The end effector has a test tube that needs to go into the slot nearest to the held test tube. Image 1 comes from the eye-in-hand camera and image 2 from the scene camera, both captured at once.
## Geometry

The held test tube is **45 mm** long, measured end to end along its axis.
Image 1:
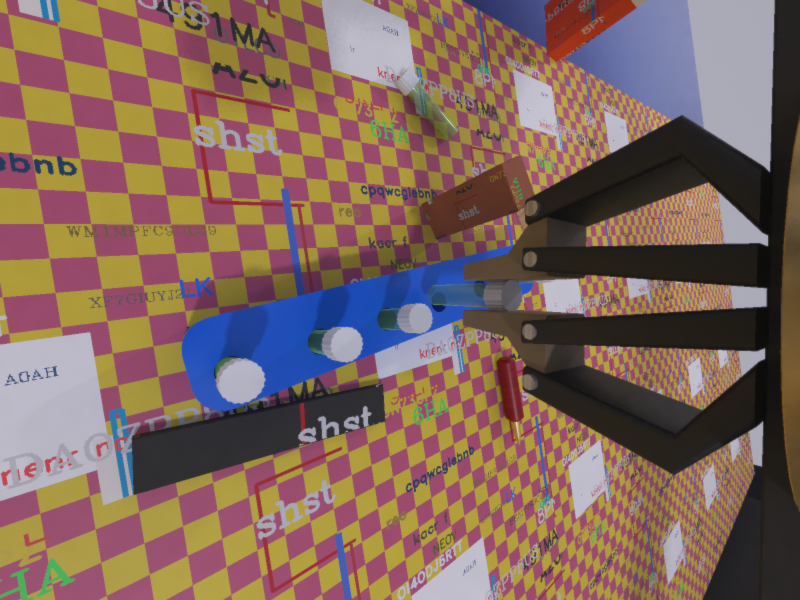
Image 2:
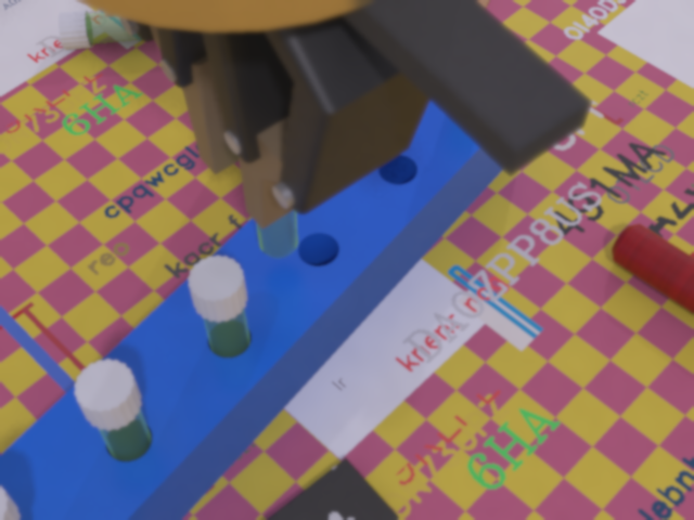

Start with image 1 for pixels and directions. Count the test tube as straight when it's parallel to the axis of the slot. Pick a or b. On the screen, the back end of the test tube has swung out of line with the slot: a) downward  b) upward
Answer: a
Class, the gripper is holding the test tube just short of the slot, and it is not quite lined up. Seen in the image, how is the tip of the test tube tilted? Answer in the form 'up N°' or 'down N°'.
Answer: up 5°
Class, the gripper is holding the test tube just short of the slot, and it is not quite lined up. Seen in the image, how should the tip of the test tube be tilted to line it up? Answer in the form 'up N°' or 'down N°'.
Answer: down 5°
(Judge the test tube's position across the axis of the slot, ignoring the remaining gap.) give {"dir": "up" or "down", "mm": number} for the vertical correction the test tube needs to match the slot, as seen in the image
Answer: {"dir": "down", "mm": 4}
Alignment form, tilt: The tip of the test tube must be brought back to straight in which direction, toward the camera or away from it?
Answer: The tip must be brought back 2° toward the camera.
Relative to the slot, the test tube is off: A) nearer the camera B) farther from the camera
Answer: A
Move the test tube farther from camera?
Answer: Yes
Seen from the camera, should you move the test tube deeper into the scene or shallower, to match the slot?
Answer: Deeper
